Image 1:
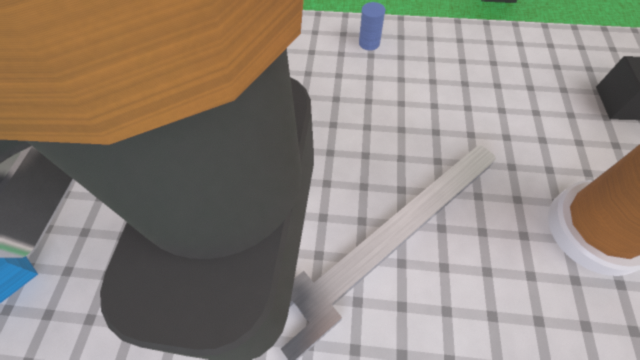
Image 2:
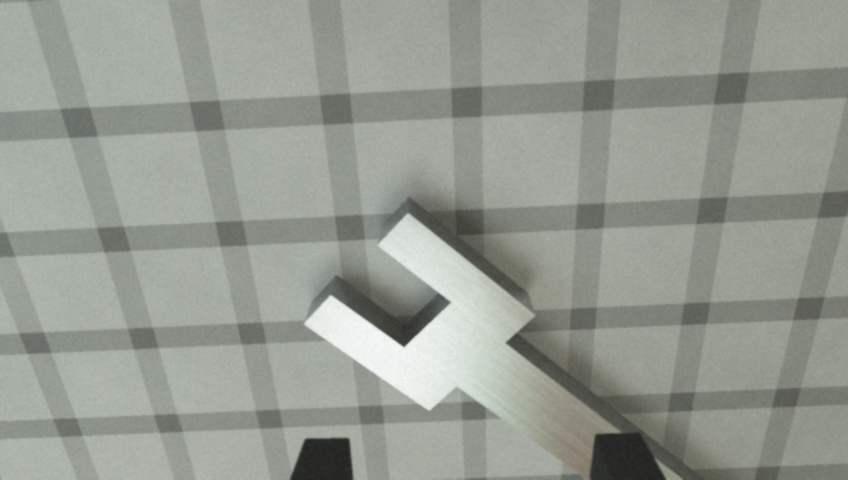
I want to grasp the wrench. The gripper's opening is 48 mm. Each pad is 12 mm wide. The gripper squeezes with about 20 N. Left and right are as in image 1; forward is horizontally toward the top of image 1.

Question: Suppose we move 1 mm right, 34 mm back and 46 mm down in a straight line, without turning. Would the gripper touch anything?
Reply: No.
